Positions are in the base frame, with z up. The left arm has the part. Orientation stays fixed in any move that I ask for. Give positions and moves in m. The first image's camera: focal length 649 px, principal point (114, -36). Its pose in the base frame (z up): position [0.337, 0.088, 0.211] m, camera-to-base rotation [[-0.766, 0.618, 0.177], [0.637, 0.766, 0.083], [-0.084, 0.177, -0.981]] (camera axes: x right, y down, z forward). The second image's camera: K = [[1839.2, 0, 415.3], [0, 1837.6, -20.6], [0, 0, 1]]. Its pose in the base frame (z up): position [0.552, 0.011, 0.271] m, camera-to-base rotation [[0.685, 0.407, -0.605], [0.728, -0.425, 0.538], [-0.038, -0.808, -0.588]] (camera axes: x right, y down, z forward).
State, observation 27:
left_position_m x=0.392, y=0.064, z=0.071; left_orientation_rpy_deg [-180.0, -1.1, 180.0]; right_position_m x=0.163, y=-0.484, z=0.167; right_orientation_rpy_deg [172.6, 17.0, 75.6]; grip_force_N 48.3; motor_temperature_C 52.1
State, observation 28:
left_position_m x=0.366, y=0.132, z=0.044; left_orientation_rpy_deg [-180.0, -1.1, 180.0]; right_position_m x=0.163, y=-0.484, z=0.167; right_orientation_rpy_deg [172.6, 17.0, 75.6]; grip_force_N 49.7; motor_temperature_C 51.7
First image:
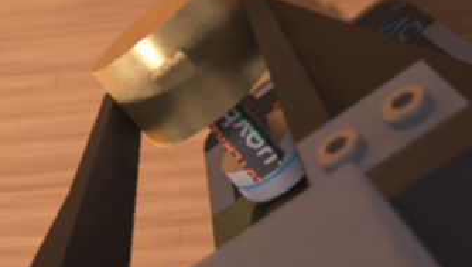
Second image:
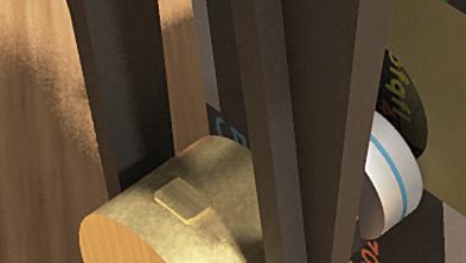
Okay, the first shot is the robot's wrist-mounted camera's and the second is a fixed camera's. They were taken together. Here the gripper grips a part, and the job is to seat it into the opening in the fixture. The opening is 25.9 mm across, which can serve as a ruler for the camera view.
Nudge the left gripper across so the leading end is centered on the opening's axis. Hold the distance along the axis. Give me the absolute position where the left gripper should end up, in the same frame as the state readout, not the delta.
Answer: x=0.365, y=0.132, z=0.056
